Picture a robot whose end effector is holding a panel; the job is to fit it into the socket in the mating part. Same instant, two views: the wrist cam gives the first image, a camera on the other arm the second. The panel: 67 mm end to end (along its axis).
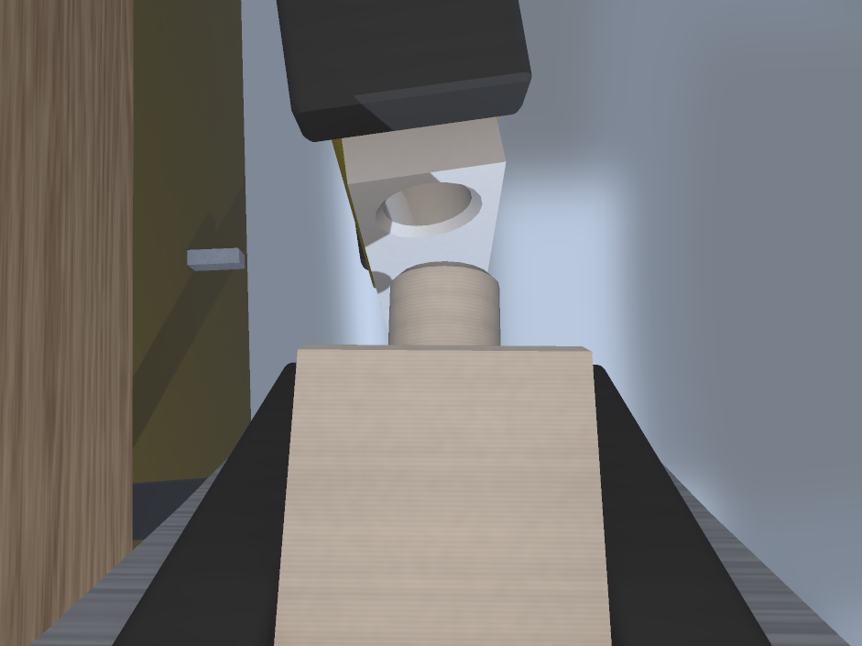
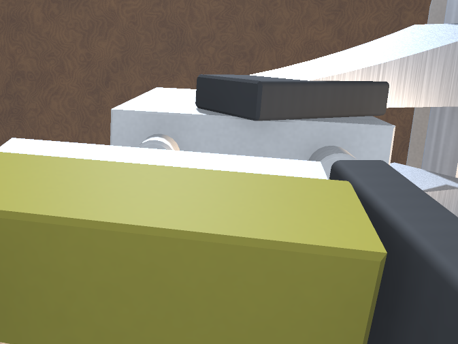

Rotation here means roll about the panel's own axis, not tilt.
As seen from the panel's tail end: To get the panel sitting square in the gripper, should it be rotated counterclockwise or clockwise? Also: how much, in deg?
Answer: 0.0°
